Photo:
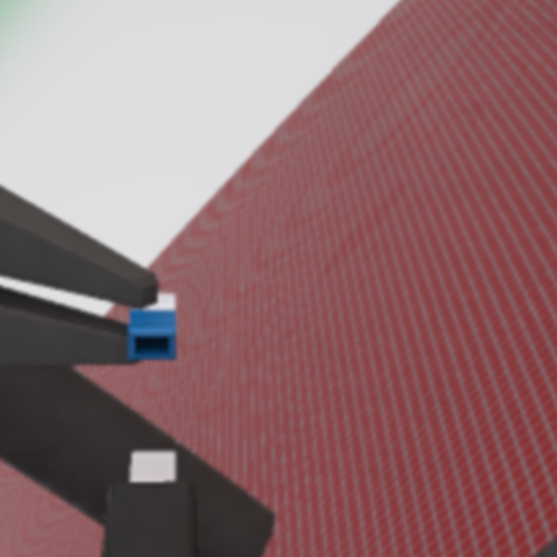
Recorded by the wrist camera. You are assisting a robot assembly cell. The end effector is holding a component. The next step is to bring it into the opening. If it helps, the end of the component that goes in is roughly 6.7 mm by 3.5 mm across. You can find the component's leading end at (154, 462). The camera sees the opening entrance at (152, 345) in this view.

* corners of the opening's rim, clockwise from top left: (134, 336), (170, 336), (170, 354), (134, 354)
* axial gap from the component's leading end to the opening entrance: 5.86 cm
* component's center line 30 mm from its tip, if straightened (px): (154, 541)
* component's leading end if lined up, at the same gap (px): (152, 450)
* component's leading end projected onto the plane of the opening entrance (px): (153, 354)
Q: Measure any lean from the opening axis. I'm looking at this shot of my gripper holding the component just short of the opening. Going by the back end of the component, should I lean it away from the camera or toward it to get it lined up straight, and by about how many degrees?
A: Toward the camera, 2°
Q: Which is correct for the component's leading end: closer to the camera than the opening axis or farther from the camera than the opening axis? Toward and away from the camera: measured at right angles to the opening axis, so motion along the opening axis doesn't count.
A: farther
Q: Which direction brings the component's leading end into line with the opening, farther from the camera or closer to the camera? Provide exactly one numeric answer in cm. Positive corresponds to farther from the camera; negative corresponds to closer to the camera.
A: -0.19
